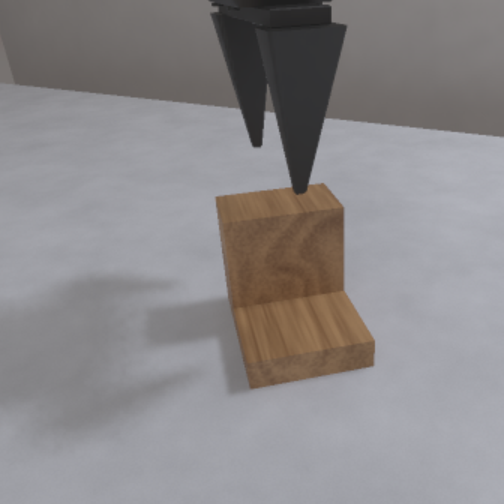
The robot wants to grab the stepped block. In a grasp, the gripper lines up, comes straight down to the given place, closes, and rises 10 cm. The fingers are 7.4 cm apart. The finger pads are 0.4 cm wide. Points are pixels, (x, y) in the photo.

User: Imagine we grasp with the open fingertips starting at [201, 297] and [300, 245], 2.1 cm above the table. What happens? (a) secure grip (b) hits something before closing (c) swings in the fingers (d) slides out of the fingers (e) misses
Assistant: d
